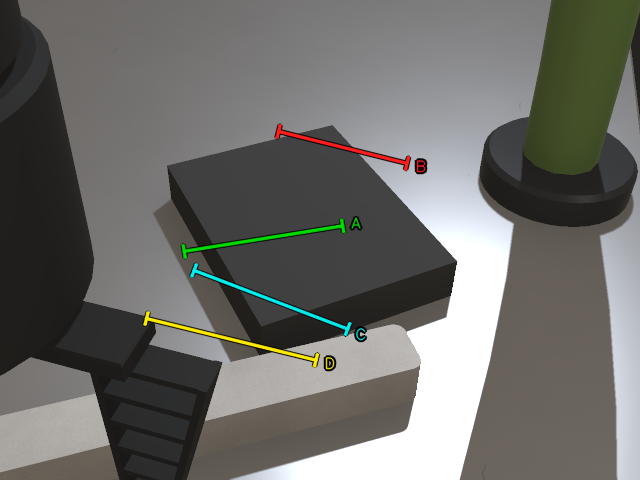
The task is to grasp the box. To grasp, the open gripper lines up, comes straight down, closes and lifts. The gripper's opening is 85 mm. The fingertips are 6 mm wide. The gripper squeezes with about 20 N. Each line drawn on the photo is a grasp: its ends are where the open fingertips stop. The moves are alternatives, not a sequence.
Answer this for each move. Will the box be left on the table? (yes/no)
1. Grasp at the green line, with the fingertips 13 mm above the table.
yes
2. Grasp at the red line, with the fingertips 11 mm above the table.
yes
